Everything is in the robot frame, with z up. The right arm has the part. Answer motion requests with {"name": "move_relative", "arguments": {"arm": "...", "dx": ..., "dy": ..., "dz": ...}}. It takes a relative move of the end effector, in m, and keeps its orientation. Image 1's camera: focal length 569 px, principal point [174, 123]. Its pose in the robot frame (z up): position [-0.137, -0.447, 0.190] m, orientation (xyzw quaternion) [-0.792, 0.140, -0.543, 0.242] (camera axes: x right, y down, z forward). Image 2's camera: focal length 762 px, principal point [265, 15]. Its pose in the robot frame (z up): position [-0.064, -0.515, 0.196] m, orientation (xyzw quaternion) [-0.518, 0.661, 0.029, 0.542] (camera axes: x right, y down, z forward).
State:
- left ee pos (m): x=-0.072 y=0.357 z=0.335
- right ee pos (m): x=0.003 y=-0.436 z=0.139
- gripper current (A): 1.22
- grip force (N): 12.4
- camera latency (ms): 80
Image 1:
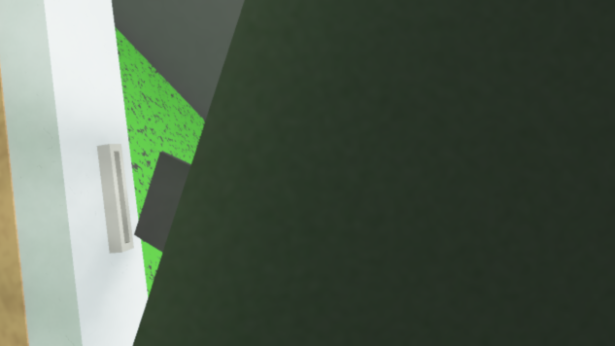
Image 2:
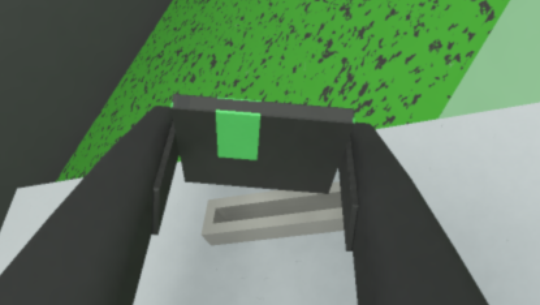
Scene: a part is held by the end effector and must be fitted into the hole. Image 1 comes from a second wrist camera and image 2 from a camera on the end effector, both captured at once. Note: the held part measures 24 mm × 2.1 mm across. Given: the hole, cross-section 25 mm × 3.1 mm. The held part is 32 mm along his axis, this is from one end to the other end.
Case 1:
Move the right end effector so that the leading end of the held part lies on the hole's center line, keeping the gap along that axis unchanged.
{"name": "move_relative", "arguments": {"arm": "right", "dx": 0.000, "dy": 0.000, "dz": 0.000}}
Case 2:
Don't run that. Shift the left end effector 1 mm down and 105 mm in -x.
{"name": "move_relative", "arguments": {"arm": "left", "dx": -0.105, "dy": 0.000, "dz": -0.001}}
